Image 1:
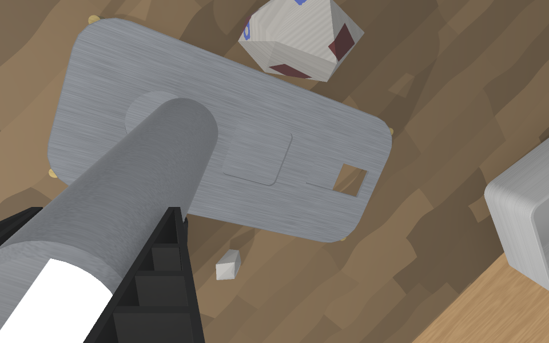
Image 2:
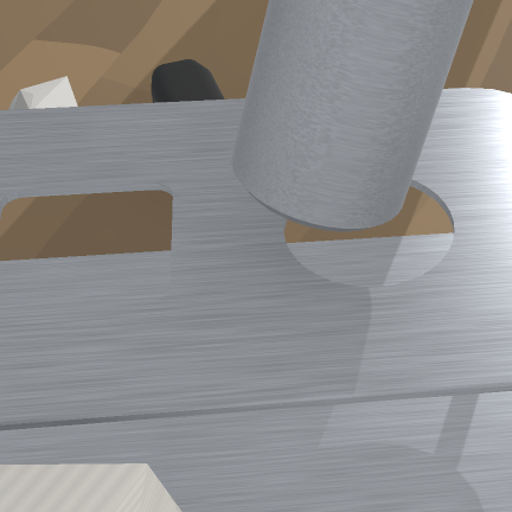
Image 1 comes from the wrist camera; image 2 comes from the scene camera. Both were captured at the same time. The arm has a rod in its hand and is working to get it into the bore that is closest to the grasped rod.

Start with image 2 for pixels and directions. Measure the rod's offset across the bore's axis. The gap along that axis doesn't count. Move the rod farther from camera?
Yes
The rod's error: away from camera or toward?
Toward the camera.
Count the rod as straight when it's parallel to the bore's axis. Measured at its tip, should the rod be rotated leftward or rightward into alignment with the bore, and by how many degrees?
Rightward, 15°
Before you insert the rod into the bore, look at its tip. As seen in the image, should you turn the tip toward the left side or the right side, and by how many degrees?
The right side, 15 degrees
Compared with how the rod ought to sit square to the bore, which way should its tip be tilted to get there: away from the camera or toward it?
Away from the camera
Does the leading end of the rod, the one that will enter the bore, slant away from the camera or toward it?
toward
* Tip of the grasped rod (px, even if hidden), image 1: (185, 130)
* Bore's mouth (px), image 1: (160, 124)
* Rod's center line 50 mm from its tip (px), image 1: (154, 172)
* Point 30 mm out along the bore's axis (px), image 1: (164, 141)
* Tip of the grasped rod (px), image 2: (316, 187)
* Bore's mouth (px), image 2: (369, 226)
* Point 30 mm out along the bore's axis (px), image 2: (370, 91)
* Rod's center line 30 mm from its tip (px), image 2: (362, 28)
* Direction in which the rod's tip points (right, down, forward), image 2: [-0.29, 0.79, 0.54]
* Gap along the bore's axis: 0.0128 m
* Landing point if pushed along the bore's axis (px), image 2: (317, 241)
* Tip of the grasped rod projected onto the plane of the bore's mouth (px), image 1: (182, 123)
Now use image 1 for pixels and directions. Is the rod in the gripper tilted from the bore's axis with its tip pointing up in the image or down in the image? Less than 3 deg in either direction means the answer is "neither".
neither
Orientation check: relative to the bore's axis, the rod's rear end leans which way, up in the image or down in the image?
Down
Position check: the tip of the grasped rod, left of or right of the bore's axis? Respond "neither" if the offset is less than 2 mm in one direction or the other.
Right
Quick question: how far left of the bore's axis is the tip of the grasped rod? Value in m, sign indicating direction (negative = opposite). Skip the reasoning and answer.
-0.0102
